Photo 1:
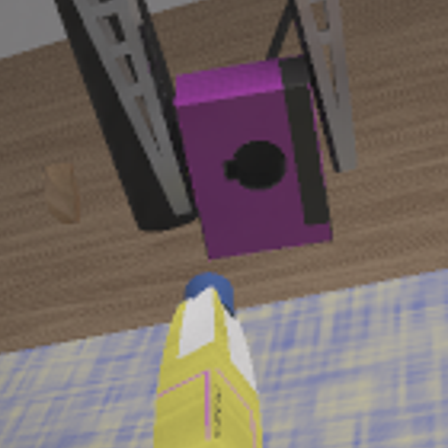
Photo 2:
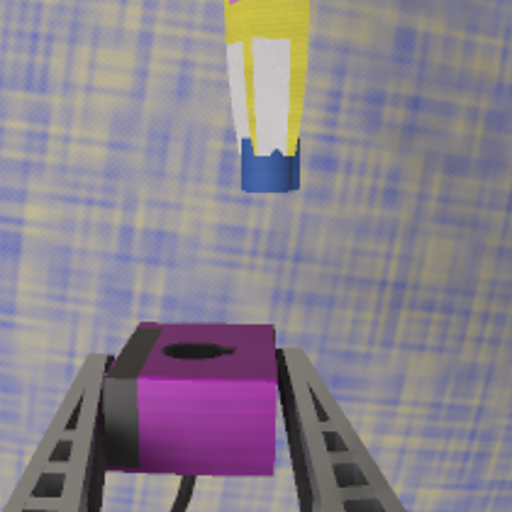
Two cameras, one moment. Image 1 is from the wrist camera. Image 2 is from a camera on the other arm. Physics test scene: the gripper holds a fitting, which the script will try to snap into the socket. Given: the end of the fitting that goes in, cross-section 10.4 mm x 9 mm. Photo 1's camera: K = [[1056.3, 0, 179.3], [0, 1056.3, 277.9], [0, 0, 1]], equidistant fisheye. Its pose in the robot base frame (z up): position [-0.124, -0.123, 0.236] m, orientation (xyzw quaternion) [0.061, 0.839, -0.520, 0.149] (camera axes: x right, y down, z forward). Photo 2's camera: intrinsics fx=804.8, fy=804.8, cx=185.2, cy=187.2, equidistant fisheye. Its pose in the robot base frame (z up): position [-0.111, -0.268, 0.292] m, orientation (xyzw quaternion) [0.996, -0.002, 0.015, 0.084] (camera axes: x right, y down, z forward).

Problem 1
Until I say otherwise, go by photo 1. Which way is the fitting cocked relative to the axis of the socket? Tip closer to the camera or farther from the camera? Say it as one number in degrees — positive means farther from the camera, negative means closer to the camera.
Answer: 0

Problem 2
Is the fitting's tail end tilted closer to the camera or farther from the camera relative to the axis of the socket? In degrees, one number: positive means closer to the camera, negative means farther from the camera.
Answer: 0

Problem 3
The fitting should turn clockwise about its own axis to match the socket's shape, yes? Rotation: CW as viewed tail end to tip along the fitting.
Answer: yes

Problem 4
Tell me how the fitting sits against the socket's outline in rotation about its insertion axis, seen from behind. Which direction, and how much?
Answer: Counterclockwise, 23 degrees

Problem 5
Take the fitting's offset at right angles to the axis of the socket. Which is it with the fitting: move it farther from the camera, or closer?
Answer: Move it closer to the camera, 12.2 mm.

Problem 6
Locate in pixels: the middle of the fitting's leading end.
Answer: (208, 292)

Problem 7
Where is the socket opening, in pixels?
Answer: (258, 165)

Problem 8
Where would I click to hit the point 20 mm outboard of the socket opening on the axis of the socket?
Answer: (263, 214)

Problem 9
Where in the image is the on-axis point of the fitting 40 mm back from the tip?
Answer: (209, 438)

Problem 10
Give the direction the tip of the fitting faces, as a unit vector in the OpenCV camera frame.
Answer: [0.02, -0.53, 0.85]

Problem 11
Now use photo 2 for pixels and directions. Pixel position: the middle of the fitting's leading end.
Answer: (266, 191)

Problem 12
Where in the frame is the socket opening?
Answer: (194, 350)

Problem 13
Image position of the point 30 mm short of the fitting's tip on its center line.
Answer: (265, 20)

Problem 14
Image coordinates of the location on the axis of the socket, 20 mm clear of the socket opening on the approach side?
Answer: (193, 232)

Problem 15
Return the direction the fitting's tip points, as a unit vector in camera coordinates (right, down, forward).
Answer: [0.00, 1.00, 0.07]

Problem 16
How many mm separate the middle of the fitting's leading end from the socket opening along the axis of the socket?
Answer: 26.1 mm

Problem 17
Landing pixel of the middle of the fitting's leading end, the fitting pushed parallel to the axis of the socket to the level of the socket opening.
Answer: (265, 335)

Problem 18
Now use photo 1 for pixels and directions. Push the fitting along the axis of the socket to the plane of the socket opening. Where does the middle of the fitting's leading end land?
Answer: (208, 222)
